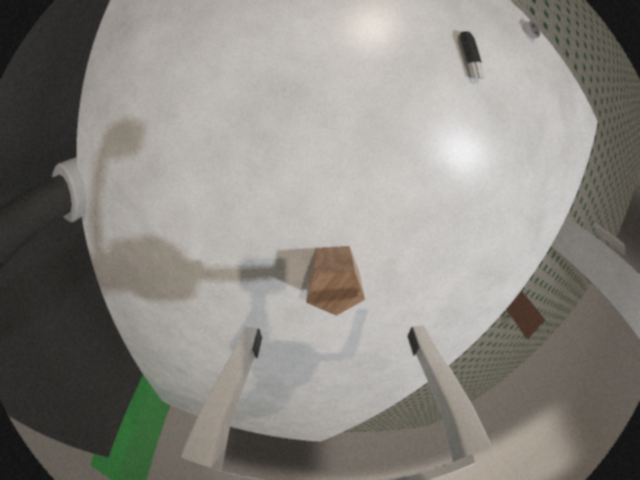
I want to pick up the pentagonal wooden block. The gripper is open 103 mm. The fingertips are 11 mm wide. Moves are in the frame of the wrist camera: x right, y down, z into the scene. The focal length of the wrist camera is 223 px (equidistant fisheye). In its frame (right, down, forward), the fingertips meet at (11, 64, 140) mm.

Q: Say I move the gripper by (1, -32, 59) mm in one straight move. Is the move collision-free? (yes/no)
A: yes

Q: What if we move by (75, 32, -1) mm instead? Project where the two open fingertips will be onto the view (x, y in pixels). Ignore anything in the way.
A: (367, 372) and (480, 352)

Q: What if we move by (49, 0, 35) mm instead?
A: (329, 317) and (442, 311)

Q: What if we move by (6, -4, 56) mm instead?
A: (282, 305) and (392, 304)

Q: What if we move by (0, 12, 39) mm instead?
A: (273, 328) and (391, 327)

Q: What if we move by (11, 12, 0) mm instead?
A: (278, 348) and (420, 343)

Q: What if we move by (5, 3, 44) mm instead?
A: (280, 316) and (395, 314)

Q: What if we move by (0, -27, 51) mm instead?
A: (274, 281) and (389, 281)
